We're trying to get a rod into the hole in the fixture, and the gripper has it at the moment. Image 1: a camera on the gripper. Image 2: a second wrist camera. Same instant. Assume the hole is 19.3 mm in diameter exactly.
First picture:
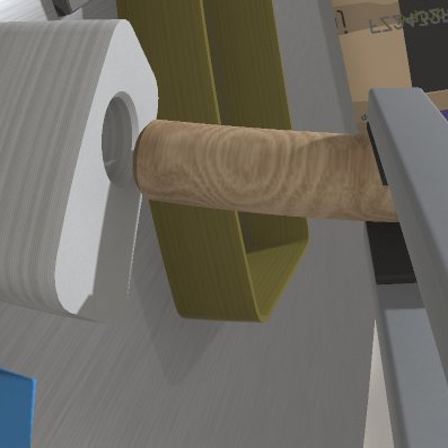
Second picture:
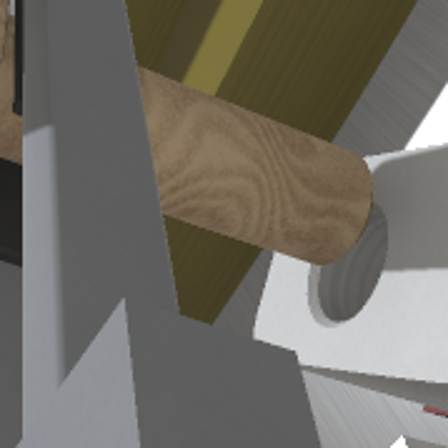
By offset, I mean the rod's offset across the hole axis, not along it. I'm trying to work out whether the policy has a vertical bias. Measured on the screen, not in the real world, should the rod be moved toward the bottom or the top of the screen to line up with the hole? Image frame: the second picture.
Bottom
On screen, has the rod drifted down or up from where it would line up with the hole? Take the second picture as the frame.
Up
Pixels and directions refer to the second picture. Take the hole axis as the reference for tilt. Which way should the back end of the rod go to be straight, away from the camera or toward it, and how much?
Away from the camera, 5.1 degrees.
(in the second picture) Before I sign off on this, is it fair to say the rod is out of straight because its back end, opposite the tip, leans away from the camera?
No
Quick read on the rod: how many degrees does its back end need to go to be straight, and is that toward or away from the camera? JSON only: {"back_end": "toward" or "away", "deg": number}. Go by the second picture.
{"back_end": "away", "deg": 5.1}
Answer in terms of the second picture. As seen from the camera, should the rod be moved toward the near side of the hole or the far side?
near
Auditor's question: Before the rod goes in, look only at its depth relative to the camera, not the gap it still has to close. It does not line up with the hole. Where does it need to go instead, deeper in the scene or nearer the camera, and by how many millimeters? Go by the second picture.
Nearer the camera, 1 mm
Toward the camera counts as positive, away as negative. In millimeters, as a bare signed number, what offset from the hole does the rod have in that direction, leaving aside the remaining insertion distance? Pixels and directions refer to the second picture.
-1
